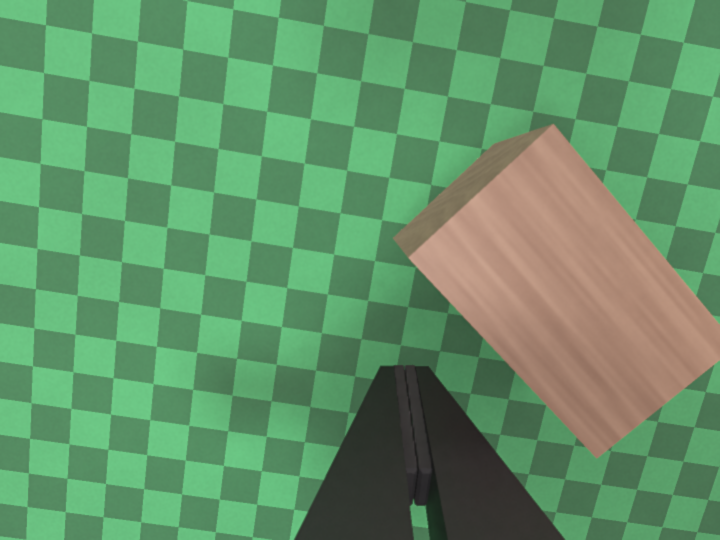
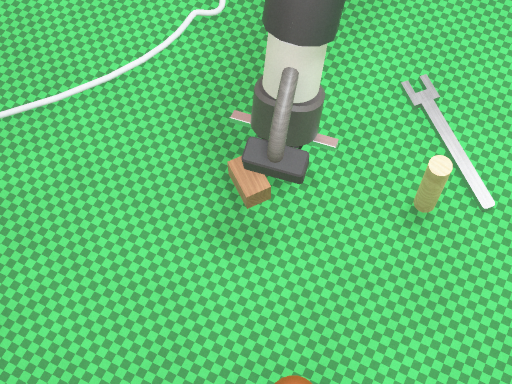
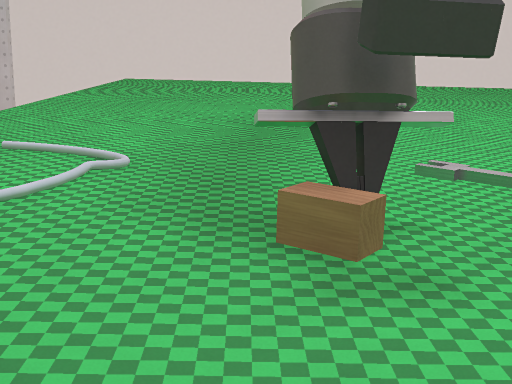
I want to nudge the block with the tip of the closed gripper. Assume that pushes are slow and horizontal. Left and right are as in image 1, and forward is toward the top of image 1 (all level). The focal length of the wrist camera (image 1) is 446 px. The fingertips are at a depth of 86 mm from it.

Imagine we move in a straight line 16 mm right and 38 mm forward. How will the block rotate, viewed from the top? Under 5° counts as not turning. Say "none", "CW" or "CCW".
CW

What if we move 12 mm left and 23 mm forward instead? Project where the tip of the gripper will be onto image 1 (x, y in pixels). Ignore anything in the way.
(338, 263)

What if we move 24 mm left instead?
(276, 381)

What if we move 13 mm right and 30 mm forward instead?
(478, 226)

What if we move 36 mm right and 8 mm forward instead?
(591, 338)
